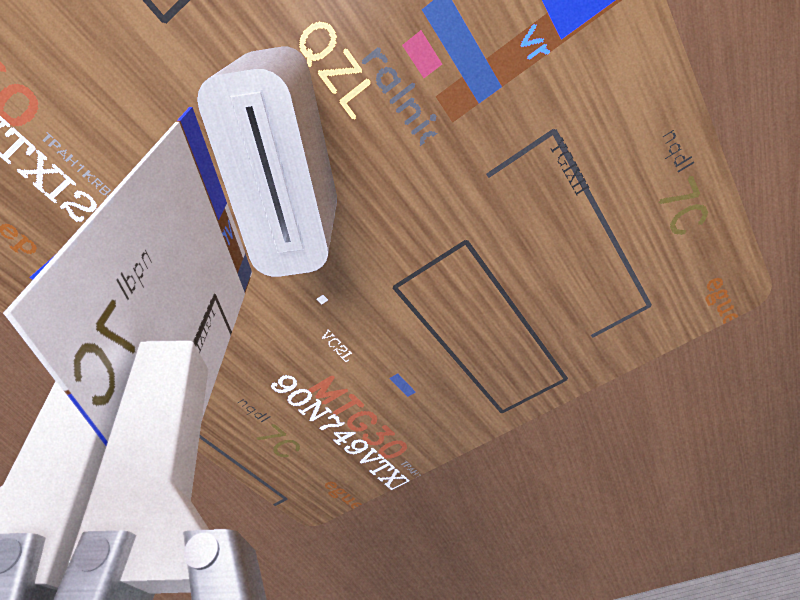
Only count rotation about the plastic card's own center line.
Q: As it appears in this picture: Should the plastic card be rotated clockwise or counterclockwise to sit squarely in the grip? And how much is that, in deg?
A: Clockwise, 7.0°

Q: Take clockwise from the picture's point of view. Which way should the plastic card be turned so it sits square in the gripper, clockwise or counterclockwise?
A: Clockwise
